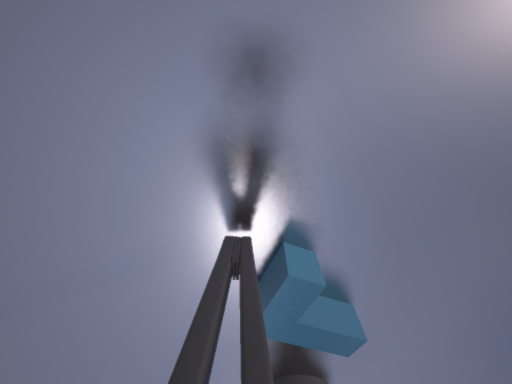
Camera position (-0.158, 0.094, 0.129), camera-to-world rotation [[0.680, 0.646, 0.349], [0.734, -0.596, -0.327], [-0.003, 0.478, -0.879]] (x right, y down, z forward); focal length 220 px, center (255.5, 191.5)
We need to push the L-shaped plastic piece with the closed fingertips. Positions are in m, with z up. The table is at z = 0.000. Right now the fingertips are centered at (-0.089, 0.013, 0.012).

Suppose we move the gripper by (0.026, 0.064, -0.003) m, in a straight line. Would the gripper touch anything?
No.

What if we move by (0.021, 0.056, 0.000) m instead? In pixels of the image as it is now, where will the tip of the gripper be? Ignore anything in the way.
(322, 217)

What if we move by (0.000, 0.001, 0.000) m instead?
(239, 244)

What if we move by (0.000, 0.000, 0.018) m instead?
(236, 264)
